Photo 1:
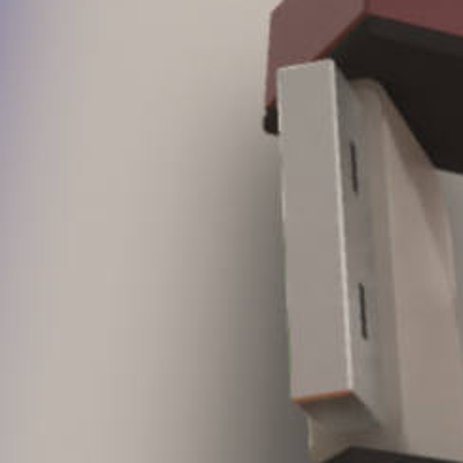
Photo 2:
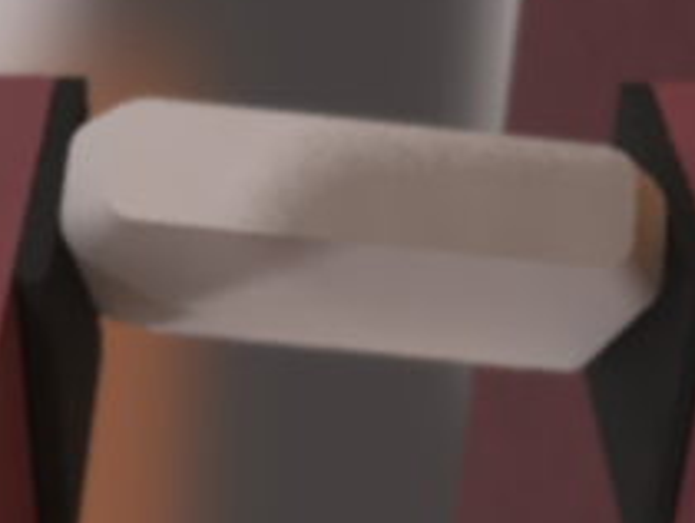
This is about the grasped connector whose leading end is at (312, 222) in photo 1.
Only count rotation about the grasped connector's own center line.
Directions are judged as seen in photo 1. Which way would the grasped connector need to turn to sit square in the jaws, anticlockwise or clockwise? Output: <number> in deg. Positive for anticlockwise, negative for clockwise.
-6

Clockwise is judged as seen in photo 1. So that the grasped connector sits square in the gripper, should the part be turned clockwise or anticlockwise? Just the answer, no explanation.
Clockwise

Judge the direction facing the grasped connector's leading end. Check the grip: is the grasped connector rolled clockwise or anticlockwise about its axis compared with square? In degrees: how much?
6° anticlockwise

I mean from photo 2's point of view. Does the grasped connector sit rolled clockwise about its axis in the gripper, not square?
Yes
